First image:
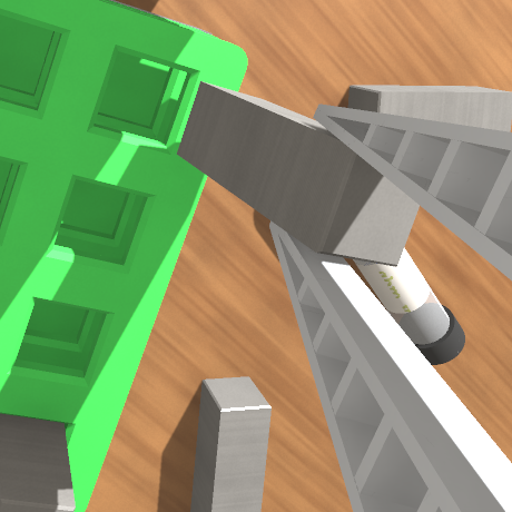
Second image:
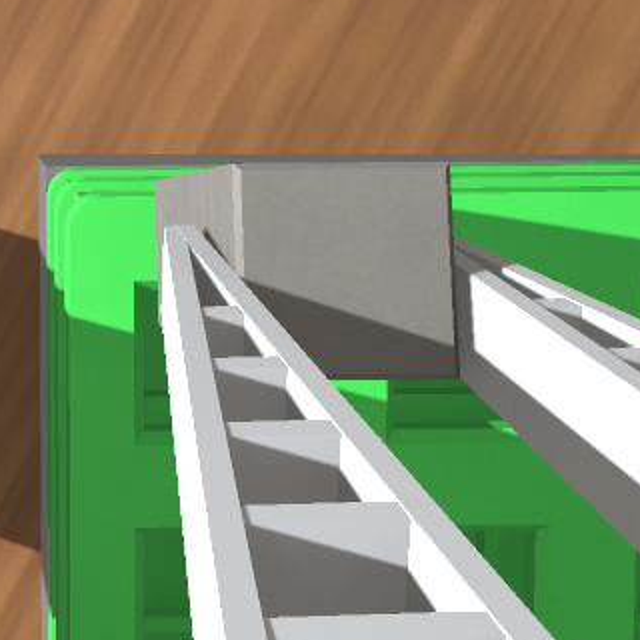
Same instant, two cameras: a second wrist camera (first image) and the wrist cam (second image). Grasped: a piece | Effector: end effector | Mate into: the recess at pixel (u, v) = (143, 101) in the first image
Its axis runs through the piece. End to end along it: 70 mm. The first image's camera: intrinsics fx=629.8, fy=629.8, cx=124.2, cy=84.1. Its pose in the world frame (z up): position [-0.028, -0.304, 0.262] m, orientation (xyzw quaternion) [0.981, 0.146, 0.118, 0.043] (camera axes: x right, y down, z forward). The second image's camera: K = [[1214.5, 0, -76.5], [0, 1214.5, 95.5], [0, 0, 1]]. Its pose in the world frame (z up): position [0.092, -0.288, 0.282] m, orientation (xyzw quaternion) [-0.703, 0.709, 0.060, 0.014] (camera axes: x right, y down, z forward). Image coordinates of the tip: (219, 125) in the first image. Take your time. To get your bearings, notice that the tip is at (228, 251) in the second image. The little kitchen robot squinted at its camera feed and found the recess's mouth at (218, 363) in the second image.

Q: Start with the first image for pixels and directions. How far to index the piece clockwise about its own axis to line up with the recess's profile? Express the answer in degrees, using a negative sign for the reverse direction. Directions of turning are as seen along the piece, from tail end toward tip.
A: 0
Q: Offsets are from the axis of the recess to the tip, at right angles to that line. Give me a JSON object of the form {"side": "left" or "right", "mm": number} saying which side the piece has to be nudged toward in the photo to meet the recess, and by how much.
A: {"side": "left", "mm": 21.8}
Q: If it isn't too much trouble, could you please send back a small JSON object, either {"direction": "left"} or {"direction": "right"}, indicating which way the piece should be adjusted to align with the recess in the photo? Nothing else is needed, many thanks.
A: {"direction": "left"}
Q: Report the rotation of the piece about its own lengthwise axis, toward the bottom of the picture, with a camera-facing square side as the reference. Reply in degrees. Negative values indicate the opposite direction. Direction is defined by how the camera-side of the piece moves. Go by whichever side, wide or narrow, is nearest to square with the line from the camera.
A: 11
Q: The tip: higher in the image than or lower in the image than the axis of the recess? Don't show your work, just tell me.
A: lower
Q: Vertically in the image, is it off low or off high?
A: Low
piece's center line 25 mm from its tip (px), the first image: (262, 148)
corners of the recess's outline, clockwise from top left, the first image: (119, 52), (193, 74), (167, 147), (94, 127)
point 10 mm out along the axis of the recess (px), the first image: (151, 108)
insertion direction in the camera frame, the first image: [-0.19, -0.21, 0.96]
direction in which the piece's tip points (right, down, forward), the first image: [-0.35, -0.20, 0.91]
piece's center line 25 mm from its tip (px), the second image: (259, 256)
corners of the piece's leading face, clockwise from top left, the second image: (159, 185), (293, 184), (298, 319), (162, 319)
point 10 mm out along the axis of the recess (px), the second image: (232, 380)
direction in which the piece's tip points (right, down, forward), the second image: [0.06, 0.10, 0.99]
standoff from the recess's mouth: 12.2 mm
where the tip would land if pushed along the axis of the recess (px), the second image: (211, 238)
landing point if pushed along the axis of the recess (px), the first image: (207, 115)
